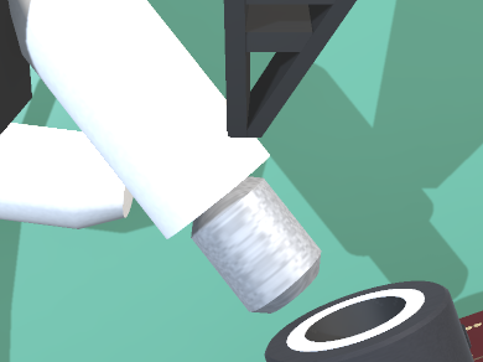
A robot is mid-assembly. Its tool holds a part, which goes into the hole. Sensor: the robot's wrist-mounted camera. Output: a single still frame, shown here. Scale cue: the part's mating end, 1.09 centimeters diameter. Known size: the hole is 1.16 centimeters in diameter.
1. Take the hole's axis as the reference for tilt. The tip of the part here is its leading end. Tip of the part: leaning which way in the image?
Right

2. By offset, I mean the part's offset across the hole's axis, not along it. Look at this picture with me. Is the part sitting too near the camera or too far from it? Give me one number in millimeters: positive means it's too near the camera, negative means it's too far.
-7 mm

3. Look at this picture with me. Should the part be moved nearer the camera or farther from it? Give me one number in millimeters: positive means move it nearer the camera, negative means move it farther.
+7 mm

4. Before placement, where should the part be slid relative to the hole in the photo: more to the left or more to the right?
It should be slid more to the right.

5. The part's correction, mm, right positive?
6 mm

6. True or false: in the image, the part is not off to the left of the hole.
False
